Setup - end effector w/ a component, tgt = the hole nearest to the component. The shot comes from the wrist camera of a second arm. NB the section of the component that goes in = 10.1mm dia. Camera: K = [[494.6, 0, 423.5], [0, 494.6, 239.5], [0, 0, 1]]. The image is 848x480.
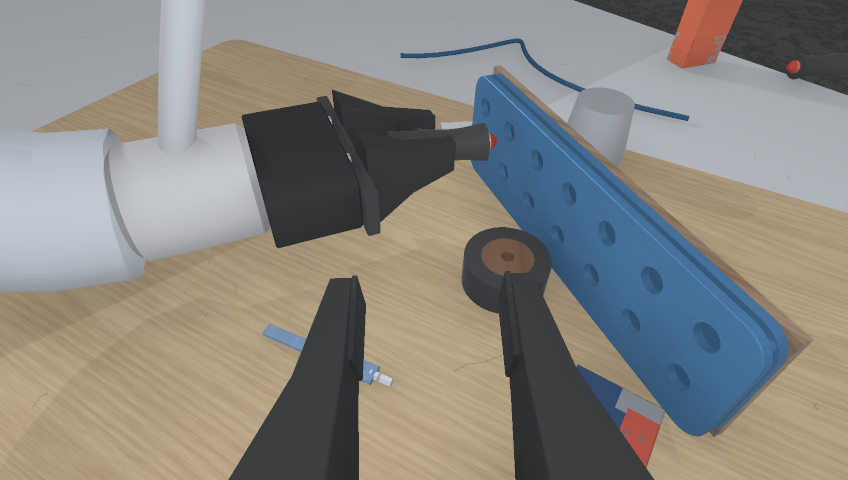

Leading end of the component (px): (496, 140)
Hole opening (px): (509, 132)
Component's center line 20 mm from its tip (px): (458, 144)
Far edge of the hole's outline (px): (504, 133)
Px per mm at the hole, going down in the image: 1.9
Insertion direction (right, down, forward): [0.93, -0.25, 0.28]
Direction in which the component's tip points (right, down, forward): [0.98, -0.12, 0.16]
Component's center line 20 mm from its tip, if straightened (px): (461, 148)
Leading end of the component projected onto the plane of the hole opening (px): (509, 137)
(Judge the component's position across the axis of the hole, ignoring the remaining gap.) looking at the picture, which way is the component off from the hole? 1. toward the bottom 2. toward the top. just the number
1
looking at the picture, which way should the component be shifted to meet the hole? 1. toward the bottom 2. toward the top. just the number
2
